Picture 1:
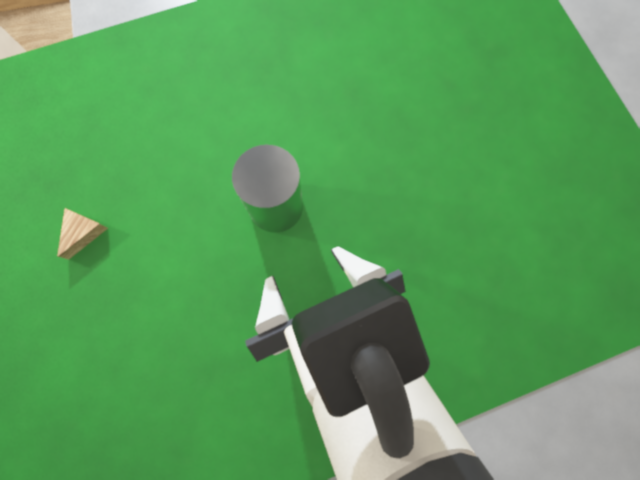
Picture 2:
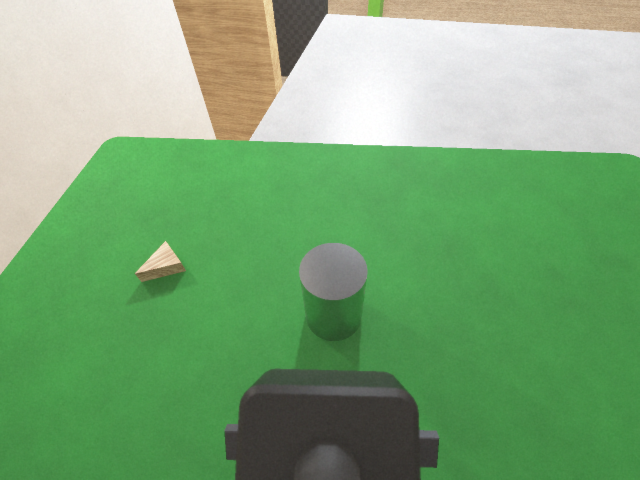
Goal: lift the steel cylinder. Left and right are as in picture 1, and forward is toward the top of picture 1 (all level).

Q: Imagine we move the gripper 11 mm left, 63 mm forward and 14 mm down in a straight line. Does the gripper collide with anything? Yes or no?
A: Yes
